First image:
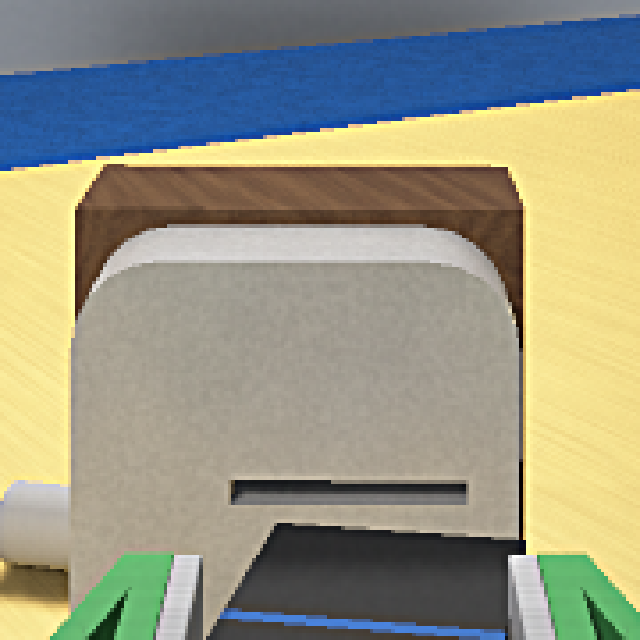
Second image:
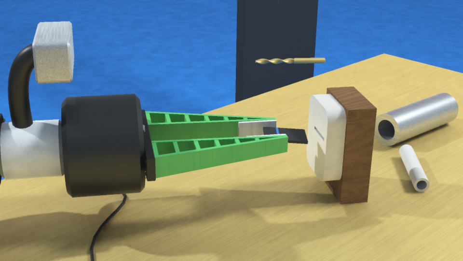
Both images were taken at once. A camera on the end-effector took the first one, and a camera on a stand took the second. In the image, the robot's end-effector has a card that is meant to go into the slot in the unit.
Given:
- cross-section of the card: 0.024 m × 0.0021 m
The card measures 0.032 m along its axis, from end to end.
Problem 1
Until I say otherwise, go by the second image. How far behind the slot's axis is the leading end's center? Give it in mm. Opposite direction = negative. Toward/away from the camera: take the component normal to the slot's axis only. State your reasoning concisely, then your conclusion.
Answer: The second image: leading end at (306, 136), slot at (319, 133)
The first image: leading end at (399, 541), slot at (349, 492)
Let g be the gap along the axis, d the offset away from the second image's camera, and s the offset downward in the second image
s ≈ 1.8 mm
In the second image it looks 9.8 mm out along the axis: 0.95 g + 0.3 d = 9.8
In the first image it looks 4.9 mm across the axis (right is positive): -0.91 d + 0.41 s = 4.9
Solving: g = 11.8 mm, d = -4.6 mm
Answer: -4.6
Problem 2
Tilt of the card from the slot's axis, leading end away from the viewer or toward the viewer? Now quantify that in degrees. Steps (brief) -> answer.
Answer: If it were straight, the card would be seen about 74° from end-on
It's seen about 82° from end-on
Its back end leans 82 - 74 = 8° away from the viewer, so its leading end points toward the viewer
Answer: 8° toward
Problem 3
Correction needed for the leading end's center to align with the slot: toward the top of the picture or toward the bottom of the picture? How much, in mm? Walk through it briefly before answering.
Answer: Leading end at (306, 136), slot at (319, 133)
Gap along the axis ≈ 11.7 mm
Pushed straight in, it lands at (321, 135)
Its miss has a component of 2.4 px toward the bottom of the picture
Scale that way ≈ 1.32 px/mm
Offset = 2.4 / 1.32 = 1.8 mm
Answer: 1.8 mm up
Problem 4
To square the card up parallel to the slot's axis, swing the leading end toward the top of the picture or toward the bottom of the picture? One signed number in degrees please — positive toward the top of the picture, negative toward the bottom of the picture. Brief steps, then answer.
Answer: Leading end at (306, 136)
30 mm back along its center line: (266, 134)
If it were straight, that would be at (267, 138)
The difference has a component of 5.0 px toward the top of the picture
At about 1.34 px/mm, that's 5.0 / 1.34 = 3.7 mm
Its back end leans asin(3.7 / 30) = 7° that way, so its leading end points toward the bottom of the picture
Answer: 7
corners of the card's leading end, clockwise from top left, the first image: (277, 521), (525, 539), (525, 562), (276, 543)
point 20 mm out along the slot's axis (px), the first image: (348, 583)
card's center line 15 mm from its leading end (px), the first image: (373, 605)
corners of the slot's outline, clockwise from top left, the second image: (314, 125), (324, 138), (324, 141), (314, 128)
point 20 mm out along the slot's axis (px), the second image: (293, 134)
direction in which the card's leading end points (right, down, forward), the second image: [1.00, 0.06, 0.04]
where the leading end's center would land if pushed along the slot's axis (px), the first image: (396, 491)
